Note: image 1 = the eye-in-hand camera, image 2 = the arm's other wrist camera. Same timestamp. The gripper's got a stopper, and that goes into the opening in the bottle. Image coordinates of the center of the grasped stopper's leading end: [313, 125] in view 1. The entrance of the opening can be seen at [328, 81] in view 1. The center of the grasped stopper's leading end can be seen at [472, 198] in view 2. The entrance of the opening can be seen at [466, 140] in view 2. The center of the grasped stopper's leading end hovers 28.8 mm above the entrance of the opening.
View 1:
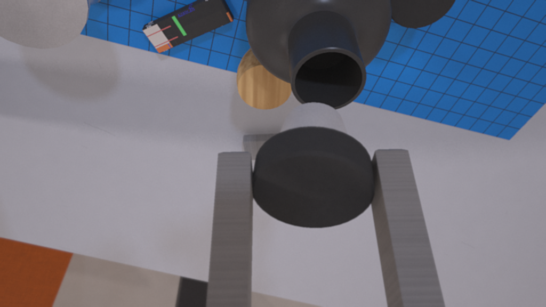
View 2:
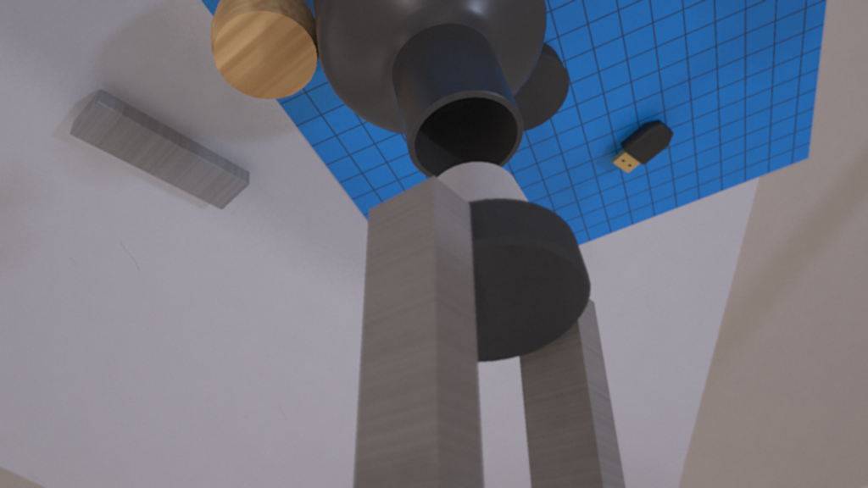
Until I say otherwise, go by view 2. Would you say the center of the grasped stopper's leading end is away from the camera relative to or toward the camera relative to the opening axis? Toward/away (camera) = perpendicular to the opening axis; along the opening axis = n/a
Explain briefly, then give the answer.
View 2: leading end at [472, 198], opening at [466, 140]
View 1: leading end at [313, 125], opening at [328, 81]
Let g be the gap along the axis, d the offset away from view 2's camera, and s the offset to the right in view 2
s ≈ -2.9 mm
In view 2 it looks 13.1 mm out along the axis: 0.67 g + 0.75 d + 0.01 s = 13.1
In view 1 it looks -8.2 mm across the axis (right is positive): 0.79 d + 0.61 s = -8.2
Solving: g = 28.7 mm, d = -8.1 mm
Answer: Toward

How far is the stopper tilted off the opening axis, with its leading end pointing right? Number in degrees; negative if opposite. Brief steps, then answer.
Leading end at [472, 198]
30 mm back along its center line: [491, 297]
If it were straight, that would be at [503, 301]
The difference has a component of 10.1 px left
At about 4.96 px/mm, that's 10.1 / 4.96 = 2.0 mm
Its back end leans asin(2.0 / 30) = 4° that way, so its leading end points right
Answer: +4

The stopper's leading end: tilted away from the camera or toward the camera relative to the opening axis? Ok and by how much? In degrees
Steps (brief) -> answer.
If it were straight, the stopper would be seen about 47° from end-on
It's seen about 43° from end-on
Its back end leans 47 - 43 = 4° toward the camera, so its leading end points away from the camera
Answer: 4° away

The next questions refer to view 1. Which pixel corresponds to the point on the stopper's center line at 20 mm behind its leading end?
[312, 165]

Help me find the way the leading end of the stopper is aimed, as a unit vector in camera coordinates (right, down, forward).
[0.09, -0.72, 0.68]

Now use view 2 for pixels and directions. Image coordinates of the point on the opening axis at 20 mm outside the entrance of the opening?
[482, 191]

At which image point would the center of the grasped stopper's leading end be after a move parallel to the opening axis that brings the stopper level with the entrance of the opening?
[449, 122]

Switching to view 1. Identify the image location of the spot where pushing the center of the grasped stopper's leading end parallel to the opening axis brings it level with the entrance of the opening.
[308, 80]
